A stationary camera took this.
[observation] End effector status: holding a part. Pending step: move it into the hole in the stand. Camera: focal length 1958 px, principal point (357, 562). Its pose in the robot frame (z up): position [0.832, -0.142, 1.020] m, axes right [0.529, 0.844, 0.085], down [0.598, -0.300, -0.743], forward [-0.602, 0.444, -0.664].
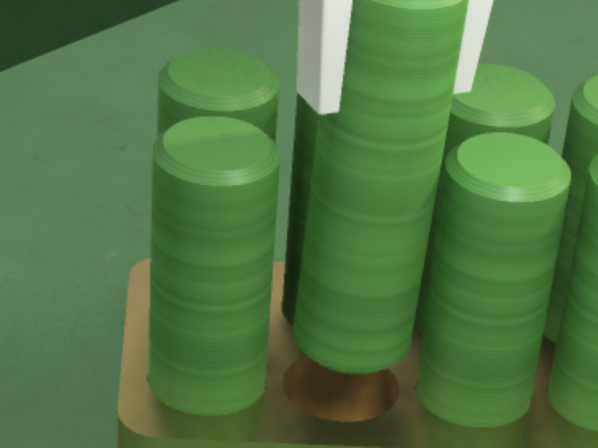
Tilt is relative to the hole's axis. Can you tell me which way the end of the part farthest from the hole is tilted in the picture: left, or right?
Right
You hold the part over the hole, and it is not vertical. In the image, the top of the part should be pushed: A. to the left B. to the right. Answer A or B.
A
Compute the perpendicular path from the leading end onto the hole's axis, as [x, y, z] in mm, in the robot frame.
[-0.1, -1.3, 0.0]
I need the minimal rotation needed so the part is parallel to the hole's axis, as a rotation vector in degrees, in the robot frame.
[2, -1, 0]
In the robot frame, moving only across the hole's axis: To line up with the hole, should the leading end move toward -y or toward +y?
-y
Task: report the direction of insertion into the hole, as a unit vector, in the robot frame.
[0.00, 0.00, -1.00]
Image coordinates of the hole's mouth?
(341, 385)
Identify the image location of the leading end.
(350, 344)
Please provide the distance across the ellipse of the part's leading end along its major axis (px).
98 px
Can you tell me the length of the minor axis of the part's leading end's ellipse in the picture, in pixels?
56 px
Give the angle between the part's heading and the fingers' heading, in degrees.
0°
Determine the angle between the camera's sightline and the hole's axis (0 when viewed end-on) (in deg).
54°
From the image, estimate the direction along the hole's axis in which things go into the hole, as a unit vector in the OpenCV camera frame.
[-0.08, 0.74, 0.66]
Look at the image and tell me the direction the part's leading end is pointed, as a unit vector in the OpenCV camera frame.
[-0.12, 0.75, 0.66]
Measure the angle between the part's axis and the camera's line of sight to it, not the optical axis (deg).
55°
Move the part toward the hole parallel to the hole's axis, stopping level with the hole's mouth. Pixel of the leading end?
(346, 384)
